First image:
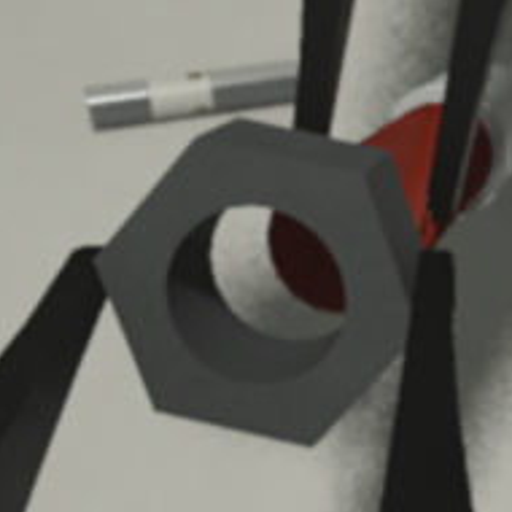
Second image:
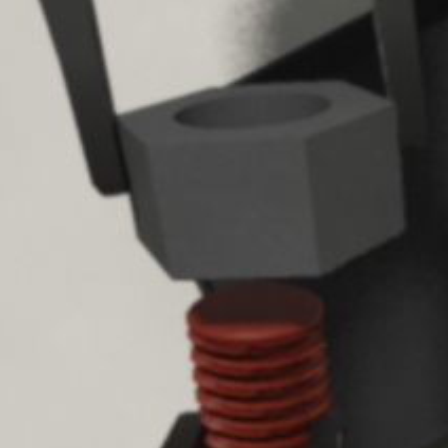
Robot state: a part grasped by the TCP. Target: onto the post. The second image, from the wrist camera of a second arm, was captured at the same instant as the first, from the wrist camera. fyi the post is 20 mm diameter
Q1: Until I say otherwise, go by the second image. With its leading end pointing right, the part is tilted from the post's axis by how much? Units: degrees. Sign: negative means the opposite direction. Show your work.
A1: Leading end at [269, 236]
10 mm back along its center line: [260, 163]
If it were straight, that would be at [263, 163]
The difference has a component of 3.0 px left
At about 7.67 px/mm, that's 3.0 / 7.67 = 0.4 mm
Its tail end leans asin(0.4 / 10) = 2° that way, so its leading end points right
So: 2
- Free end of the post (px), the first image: [337, 243]
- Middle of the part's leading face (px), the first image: [292, 261]
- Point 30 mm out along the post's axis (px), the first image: [268, 303]
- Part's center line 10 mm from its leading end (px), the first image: [271, 281]
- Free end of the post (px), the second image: [254, 306]
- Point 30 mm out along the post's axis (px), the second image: [231, 86]
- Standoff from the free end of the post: 10.1 mm
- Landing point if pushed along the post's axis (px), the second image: [276, 305]
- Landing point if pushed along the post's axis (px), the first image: [314, 243]

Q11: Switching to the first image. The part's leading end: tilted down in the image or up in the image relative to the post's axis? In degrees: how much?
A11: 0°
